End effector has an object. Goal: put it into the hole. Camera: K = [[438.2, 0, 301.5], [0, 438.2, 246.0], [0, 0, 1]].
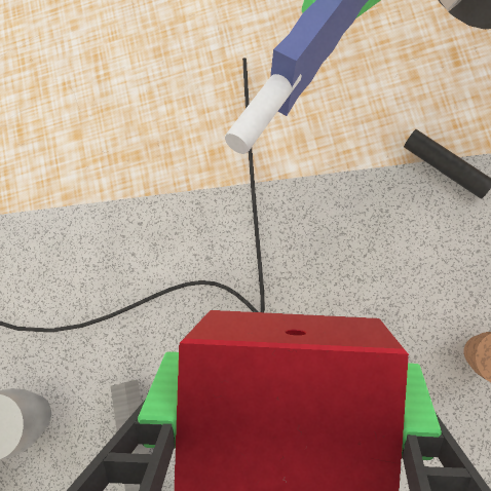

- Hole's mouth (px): (295, 332)
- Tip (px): (236, 144)
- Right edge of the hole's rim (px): (306, 332)
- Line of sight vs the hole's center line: 75°
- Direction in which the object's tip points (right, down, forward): [-0.45, 0.78, -0.43]

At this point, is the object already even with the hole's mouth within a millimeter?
No
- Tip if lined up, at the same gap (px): (304, 167)
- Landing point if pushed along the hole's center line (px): (226, 372)

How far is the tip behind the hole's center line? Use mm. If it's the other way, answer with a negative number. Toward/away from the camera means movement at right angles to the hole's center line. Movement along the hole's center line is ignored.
-21.9

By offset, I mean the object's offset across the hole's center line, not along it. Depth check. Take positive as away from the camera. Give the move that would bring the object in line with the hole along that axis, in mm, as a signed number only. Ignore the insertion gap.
+21.9

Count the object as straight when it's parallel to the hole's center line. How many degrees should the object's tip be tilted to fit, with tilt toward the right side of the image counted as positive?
26°

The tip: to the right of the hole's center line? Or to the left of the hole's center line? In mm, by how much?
10.5 mm left

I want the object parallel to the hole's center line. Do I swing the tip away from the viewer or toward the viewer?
Away

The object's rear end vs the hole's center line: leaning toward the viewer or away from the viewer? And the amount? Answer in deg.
31° away
